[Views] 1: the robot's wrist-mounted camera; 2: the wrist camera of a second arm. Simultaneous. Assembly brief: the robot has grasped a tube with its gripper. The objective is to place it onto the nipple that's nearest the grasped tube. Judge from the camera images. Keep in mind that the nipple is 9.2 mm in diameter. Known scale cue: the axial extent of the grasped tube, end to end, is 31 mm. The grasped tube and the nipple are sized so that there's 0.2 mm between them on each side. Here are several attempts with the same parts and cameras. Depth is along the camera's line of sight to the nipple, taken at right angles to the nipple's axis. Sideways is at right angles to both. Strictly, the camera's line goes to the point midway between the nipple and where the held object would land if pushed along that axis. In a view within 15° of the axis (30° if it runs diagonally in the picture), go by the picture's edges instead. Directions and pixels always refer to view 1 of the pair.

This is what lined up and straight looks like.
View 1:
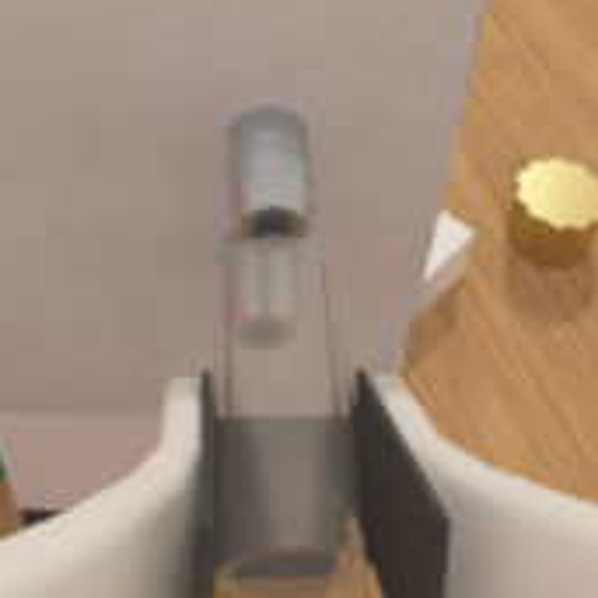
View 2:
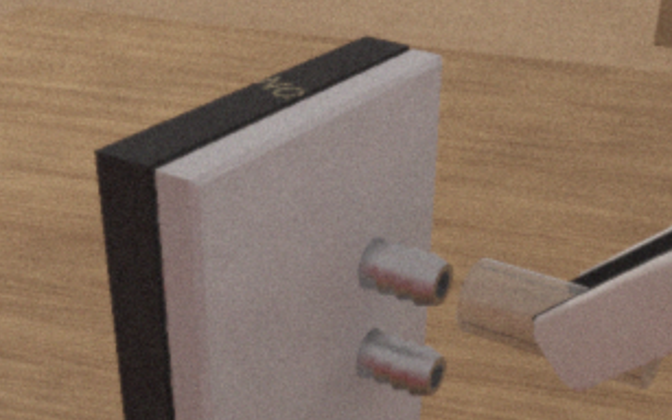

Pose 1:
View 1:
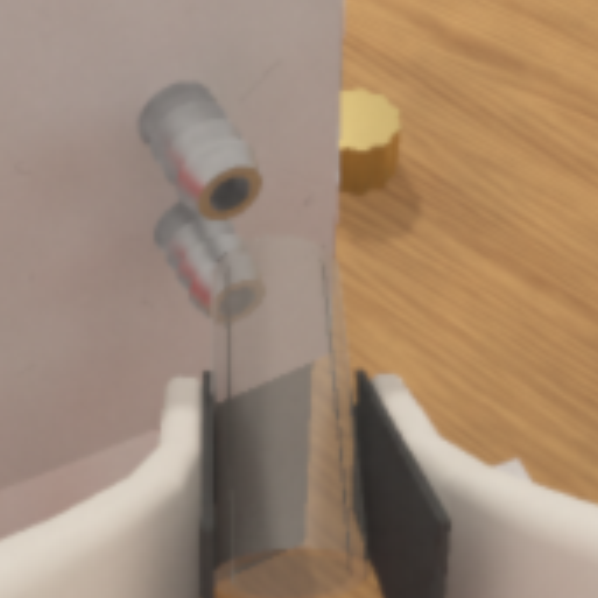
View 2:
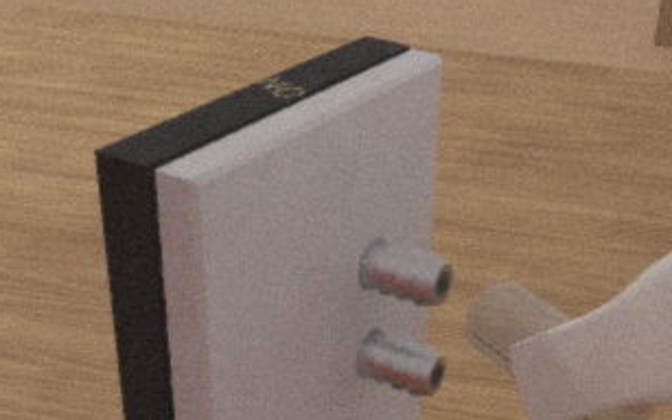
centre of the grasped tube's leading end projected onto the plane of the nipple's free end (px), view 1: [231, 210]
